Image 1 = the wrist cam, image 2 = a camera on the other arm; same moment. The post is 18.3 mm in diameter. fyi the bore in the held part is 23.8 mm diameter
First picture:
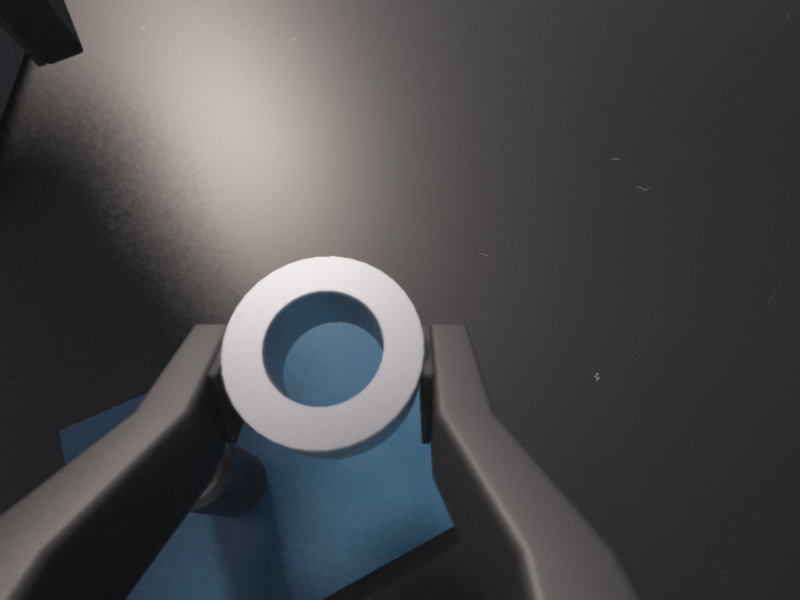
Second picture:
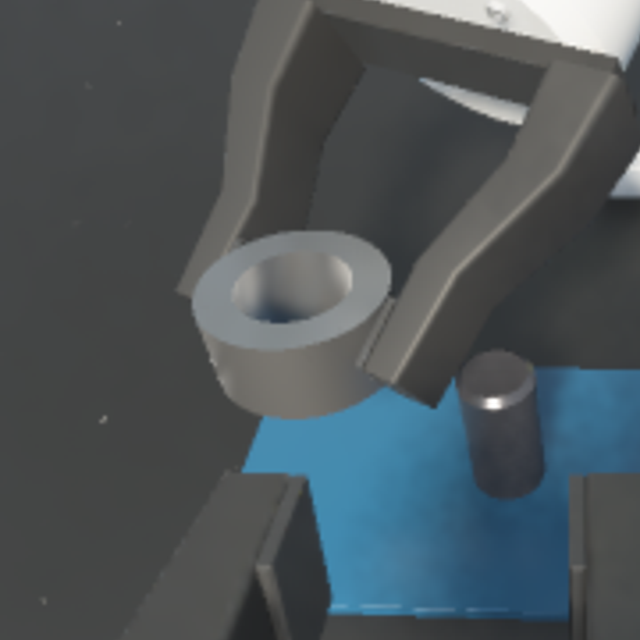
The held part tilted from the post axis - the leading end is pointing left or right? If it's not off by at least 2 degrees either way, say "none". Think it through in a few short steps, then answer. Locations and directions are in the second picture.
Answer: Leading end at (312, 355)
10 mm back along its center line: (302, 319)
If it were straight, that would be at (300, 321)
The difference has a component of 2.4 px right
At about 4.92 px/mm, that's 2.4 / 4.92 = 0.5 mm
Its tail end leans asin(0.5 / 10) = 3° that way, so its leading end points left
Answer: Left

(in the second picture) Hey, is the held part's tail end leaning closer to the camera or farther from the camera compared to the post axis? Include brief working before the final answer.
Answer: If it were straight, the held part would be seen about 49° from end-on
It's seen about 51° from end-on
Its tail end leans 51 - 49 = 2° farther from the camera, so its leading end points closer to the camera
Answer: Farther

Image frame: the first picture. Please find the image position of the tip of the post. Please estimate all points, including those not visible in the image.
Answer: (189, 467)

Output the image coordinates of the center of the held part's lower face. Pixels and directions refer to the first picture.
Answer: (334, 370)

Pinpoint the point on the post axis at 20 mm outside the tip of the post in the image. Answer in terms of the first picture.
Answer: (150, 453)

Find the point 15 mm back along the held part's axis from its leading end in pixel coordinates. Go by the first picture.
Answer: (325, 351)

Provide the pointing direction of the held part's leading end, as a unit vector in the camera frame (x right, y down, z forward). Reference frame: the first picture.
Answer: [0.00, 0.39, 0.92]

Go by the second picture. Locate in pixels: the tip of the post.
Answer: (494, 373)

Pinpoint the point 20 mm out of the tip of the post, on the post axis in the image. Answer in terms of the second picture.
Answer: (484, 305)

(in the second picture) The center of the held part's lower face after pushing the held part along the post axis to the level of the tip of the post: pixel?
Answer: (322, 383)

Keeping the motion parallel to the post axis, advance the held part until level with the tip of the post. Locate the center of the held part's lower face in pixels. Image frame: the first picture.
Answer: (338, 381)
